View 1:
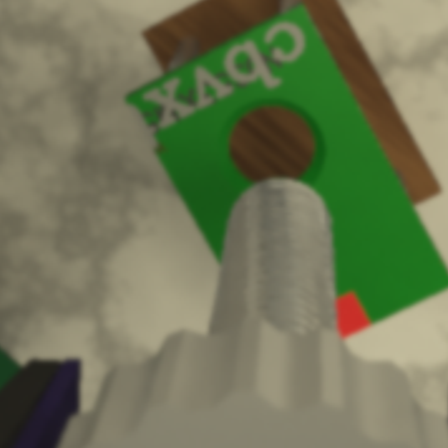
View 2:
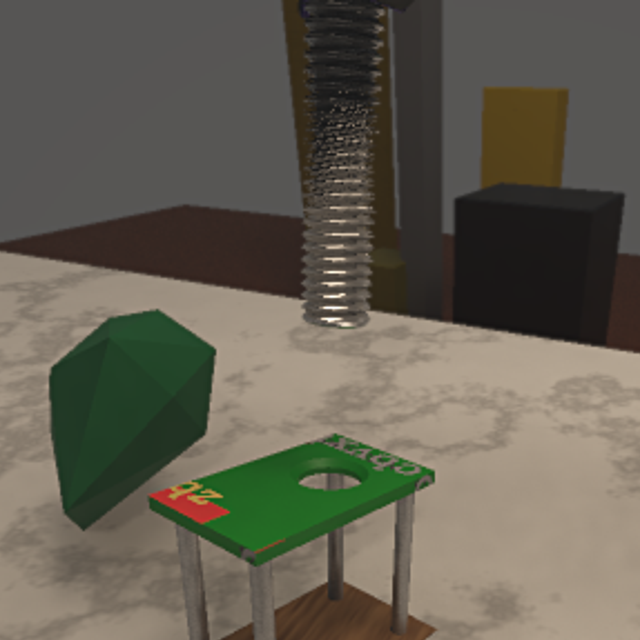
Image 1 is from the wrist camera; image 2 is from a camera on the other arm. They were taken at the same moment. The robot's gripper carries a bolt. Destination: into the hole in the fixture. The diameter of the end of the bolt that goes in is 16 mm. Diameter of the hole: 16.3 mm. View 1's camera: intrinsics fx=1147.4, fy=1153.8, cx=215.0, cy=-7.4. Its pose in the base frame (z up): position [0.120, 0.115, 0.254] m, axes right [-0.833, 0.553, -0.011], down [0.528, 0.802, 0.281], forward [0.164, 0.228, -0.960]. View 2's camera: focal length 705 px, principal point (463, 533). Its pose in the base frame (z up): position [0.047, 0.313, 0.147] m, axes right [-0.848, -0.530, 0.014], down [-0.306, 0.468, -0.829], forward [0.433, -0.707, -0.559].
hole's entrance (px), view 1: (271, 150)
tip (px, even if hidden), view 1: (280, 226)
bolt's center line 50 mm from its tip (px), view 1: (270, 382)
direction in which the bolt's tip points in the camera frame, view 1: [0.08, -0.14, 0.99]
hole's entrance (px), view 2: (329, 473)
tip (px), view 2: (335, 321)
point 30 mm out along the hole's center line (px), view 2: (328, 359)
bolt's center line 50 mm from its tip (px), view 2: (343, 68)
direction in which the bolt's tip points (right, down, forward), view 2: [-0.11, 0.88, 0.45]
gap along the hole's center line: 39.5 mm
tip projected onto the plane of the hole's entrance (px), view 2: (335, 476)
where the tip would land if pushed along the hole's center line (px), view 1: (283, 145)
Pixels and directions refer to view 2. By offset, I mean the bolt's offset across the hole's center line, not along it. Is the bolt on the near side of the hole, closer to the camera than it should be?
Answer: Yes
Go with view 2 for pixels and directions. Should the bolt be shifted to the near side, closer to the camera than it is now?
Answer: No
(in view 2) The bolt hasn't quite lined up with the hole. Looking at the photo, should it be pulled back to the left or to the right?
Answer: It should be pulled back to the left.
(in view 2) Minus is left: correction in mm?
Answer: -1.6 mm
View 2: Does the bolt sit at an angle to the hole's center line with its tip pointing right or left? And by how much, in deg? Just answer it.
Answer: left, 2°
